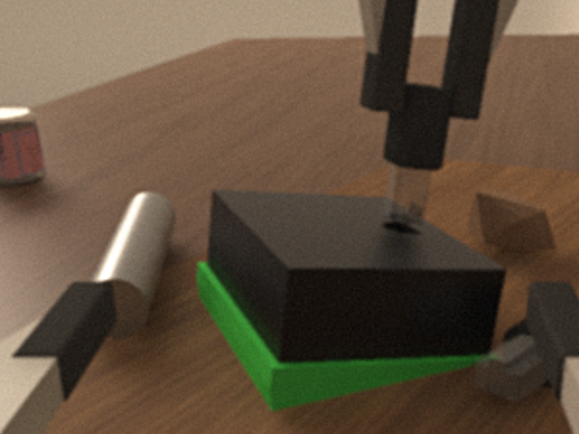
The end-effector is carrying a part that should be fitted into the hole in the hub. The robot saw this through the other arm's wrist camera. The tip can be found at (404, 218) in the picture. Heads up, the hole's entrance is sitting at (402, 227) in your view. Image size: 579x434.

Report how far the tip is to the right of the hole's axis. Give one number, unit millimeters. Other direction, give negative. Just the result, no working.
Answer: 0.1
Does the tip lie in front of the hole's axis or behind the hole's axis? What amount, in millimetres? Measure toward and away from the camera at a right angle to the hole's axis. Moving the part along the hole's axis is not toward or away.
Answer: Can't tell exactly from this view: probably between 3.0 mm in front and 7.0 mm behind. I'd look again from closer, or from another side.
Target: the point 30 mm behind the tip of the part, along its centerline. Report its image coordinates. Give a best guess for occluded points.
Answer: (420, 106)
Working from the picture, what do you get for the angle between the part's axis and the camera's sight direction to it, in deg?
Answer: 77°
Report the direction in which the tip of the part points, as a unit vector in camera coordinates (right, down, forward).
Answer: [-0.13, 0.93, 0.33]
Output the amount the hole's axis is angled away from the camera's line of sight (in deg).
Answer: 77°
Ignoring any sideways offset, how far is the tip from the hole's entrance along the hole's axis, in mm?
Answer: 2.5 mm
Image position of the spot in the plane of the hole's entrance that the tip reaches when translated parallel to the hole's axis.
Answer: (402, 227)
